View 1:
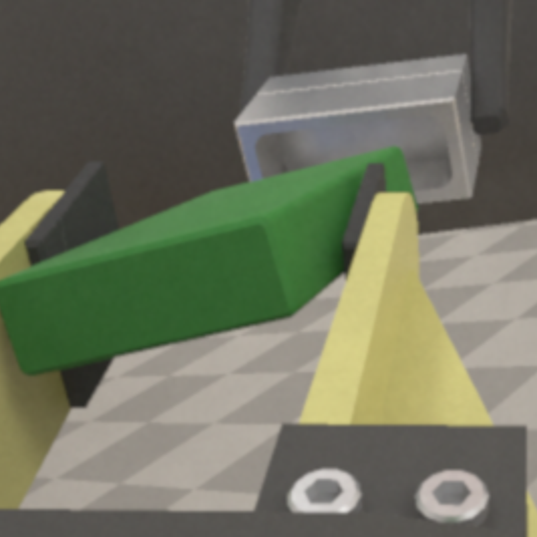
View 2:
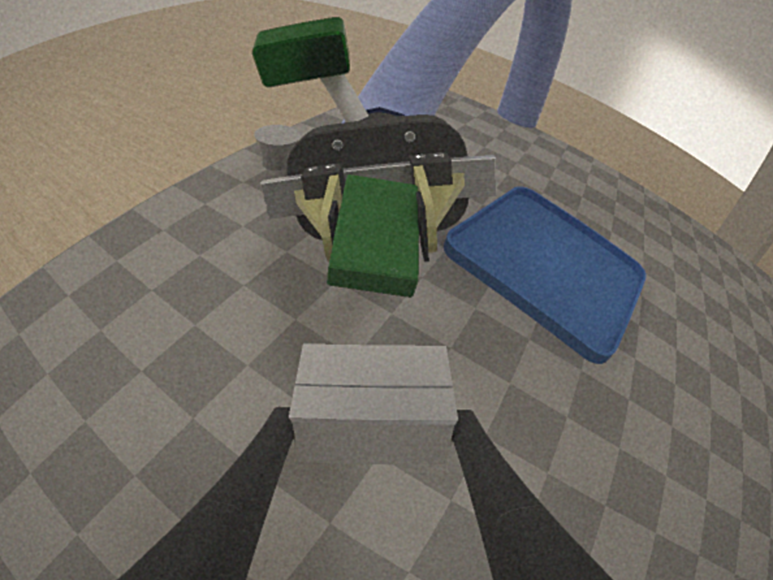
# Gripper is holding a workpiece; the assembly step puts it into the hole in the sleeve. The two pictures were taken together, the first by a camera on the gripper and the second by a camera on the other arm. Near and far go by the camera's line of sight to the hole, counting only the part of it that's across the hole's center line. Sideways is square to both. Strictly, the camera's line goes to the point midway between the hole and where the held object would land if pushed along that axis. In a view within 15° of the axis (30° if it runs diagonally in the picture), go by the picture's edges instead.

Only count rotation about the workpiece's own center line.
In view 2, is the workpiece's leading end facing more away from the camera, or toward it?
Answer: toward
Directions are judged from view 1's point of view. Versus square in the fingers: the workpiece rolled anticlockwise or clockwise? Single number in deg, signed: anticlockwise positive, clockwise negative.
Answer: 15
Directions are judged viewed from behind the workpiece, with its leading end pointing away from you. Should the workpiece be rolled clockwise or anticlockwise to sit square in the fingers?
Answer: clockwise
